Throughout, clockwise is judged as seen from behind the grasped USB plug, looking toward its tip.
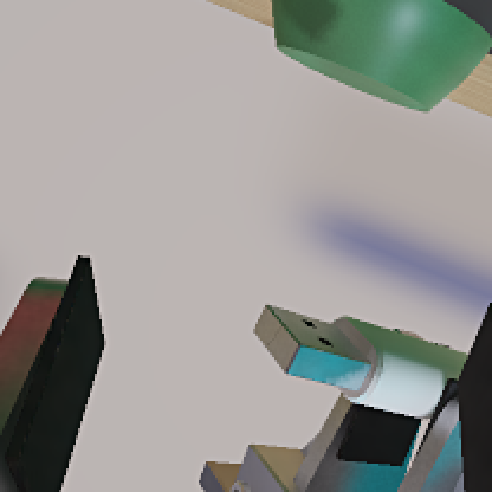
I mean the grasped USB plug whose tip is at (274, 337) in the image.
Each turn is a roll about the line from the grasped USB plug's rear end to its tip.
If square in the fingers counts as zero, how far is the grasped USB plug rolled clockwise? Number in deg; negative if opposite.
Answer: -5
